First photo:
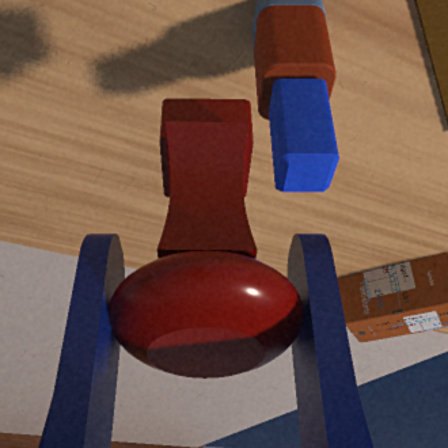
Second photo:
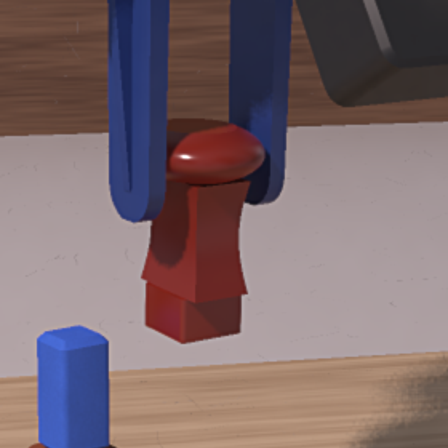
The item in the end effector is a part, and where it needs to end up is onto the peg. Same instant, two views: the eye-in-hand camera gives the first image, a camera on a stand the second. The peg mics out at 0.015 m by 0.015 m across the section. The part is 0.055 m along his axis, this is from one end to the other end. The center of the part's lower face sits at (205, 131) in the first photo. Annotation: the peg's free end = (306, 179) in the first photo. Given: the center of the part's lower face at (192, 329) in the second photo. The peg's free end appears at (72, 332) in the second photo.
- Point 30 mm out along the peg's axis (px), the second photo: (71, 220)
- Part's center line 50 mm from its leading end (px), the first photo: (205, 330)
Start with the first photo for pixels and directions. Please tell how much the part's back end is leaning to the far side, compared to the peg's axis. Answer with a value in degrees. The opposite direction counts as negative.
-2
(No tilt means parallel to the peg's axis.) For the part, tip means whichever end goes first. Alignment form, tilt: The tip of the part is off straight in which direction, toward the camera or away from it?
The tip is off straight by 2° away from the camera.
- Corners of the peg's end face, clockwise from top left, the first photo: (288, 165), (332, 165), (323, 192), (282, 192)
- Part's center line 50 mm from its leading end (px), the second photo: (196, 143)
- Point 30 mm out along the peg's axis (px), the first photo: (319, 280)
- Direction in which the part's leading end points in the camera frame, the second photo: [-0.02, 0.99, 0.11]
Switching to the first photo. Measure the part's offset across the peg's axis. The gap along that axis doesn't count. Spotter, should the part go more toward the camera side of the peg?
No
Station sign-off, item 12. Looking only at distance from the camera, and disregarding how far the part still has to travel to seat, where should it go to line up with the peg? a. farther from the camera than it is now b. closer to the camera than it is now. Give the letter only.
a
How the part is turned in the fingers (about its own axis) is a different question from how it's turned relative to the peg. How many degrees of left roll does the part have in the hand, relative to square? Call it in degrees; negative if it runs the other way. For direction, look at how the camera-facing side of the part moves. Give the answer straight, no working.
-1
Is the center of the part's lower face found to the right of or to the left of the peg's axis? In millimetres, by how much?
Left, 24 mm
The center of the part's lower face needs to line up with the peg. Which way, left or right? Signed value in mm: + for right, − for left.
24
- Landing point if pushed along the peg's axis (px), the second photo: (192, 331)
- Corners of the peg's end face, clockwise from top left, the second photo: (44, 331), (80, 325), (101, 334), (65, 340)
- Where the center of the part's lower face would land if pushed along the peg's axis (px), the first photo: (205, 130)
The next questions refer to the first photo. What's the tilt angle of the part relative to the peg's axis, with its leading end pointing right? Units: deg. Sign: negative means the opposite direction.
0
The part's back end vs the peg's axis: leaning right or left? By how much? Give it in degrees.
0 deg
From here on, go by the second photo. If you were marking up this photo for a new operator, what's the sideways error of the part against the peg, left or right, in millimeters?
Right, 32 mm
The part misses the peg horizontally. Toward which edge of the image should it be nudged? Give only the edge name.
left
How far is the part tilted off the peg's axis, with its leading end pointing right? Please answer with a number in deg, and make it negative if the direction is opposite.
-1
